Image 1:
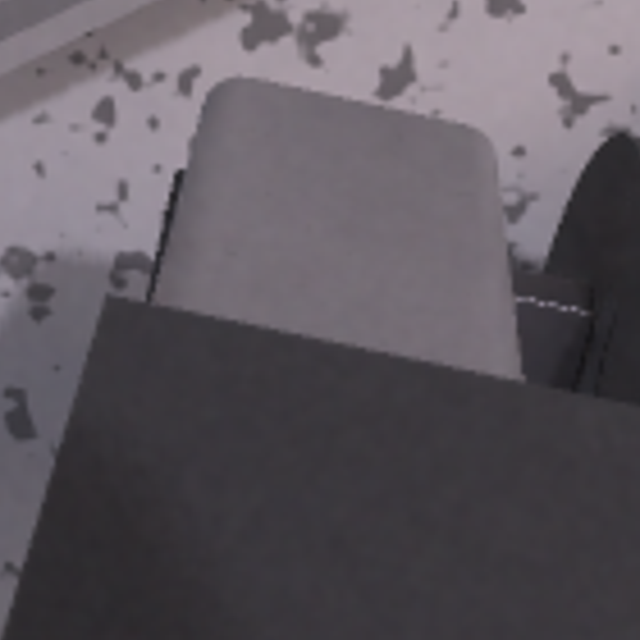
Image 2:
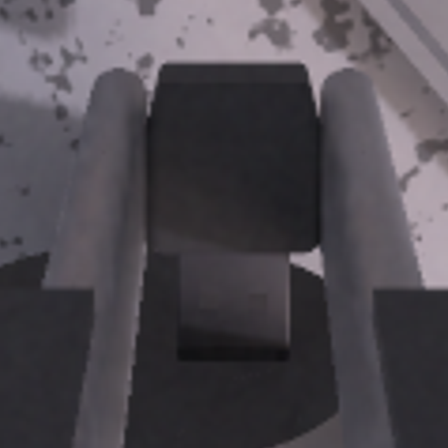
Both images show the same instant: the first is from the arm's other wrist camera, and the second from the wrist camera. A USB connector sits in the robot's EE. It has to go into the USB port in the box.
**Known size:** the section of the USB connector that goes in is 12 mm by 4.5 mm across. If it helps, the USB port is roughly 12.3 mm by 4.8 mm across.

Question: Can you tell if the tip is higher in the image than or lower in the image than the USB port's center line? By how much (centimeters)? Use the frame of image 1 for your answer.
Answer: lower, 0.01 cm
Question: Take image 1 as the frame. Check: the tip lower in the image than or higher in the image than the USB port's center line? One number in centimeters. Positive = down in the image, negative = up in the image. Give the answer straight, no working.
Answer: 0.01
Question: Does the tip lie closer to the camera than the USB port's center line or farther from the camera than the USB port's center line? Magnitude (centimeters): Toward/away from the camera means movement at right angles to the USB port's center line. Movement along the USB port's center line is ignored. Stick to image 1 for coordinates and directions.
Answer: closer, 0.01 cm
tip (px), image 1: (573, 372)
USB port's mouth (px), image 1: (591, 375)
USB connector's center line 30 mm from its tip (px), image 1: (160, 284)
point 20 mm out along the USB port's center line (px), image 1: (318, 317)
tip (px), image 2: (233, 339)
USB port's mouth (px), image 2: (233, 350)
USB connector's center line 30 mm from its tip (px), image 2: (233, 79)
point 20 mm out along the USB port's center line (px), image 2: (233, 180)
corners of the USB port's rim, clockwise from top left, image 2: (177, 339), (288, 339), (290, 361), (176, 361)
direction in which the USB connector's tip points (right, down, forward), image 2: [0.00, 0.96, 0.26]
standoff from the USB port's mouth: 0.13 cm
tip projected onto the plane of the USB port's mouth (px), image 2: (233, 350)
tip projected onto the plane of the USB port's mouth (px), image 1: (591, 376)
